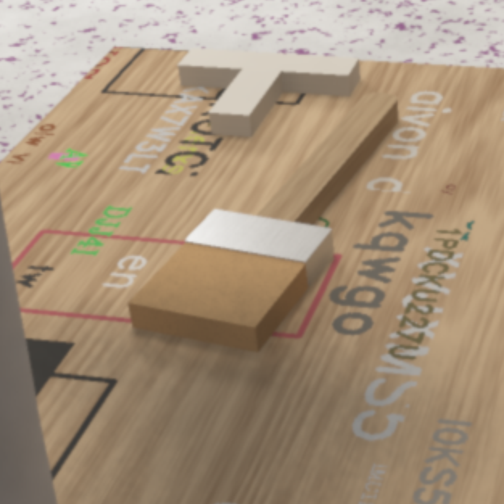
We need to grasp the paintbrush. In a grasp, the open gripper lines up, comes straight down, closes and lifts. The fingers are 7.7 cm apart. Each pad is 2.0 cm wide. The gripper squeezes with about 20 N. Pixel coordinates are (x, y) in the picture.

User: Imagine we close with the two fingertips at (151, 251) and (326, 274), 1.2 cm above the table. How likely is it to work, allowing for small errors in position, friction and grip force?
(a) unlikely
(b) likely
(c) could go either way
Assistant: c
